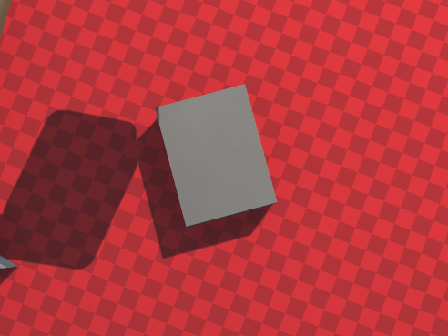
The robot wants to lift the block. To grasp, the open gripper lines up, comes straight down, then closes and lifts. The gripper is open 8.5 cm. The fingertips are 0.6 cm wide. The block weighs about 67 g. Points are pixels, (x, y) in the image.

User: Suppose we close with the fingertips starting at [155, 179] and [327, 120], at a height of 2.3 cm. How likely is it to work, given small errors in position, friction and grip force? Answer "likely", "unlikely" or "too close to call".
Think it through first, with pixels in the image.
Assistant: Way in: clear.
The fingers overlap it by 0.7 cm from their tips.
Width at the pads: 4.2 cm
Once gripped, the pads press on it head-on.
Weight: about 67 g
Center of mass: [215, 157], 0.1 cm horizontally from the middle of where it's gripped
The pads can hold that.
Answer: likely
